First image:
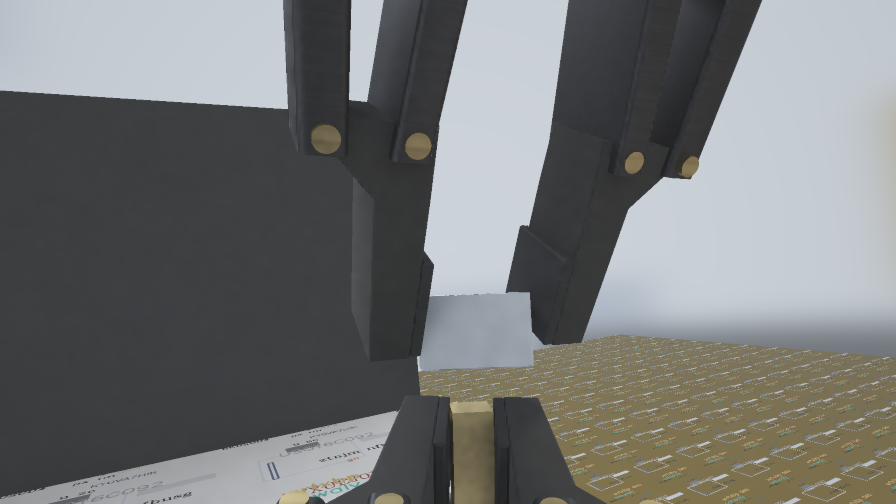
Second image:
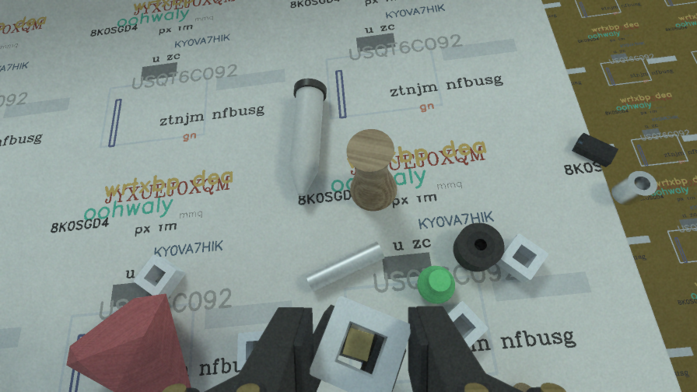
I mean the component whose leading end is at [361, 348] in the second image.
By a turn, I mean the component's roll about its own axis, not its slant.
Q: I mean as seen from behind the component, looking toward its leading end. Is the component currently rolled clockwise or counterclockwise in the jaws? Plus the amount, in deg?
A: clockwise, 22 degrees

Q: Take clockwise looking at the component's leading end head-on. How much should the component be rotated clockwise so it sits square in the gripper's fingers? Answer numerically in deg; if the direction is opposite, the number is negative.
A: 22

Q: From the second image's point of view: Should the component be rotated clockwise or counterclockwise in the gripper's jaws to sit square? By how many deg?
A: counterclockwise, 22 degrees

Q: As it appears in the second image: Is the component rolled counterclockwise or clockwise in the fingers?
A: clockwise
